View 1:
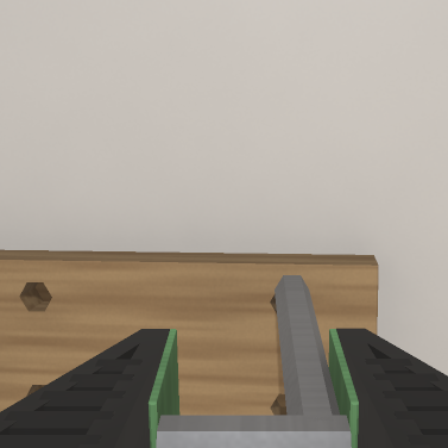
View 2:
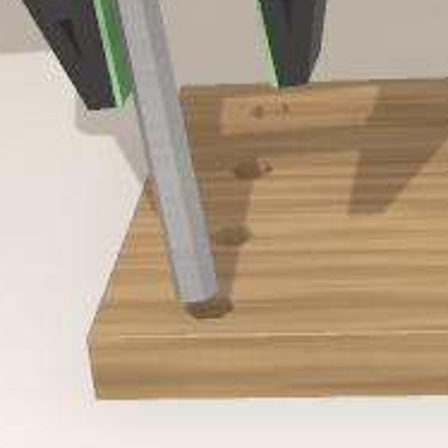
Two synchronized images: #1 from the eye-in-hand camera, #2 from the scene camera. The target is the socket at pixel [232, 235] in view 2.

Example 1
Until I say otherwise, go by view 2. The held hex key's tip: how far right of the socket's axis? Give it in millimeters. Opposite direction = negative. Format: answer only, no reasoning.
-7.3

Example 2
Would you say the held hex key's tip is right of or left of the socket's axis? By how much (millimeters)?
Left, 7.3 mm

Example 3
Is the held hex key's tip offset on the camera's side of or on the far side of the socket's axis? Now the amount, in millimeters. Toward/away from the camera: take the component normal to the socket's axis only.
Camera's side, 28.6 mm

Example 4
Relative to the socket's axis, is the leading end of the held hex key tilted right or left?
Right

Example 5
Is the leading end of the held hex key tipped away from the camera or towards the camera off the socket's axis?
Towards

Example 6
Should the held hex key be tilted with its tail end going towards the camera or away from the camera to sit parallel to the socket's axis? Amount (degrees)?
Towards, 7 deg
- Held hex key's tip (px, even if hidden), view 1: (291, 288)
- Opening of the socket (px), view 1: (287, 408)
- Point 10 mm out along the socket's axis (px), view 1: (285, 428)
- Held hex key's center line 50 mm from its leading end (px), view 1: (312, 410)
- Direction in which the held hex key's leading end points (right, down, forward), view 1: [0.02, -0.24, 0.97]
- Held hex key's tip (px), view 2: (197, 295)
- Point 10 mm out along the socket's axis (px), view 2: (226, 186)
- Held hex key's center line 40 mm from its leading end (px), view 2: (149, 70)
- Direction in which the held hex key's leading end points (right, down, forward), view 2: [0.17, 0.92, 0.36]
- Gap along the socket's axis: 5.1 mm
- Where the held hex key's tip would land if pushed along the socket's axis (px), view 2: (200, 322)
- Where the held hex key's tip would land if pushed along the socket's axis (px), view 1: (292, 283)
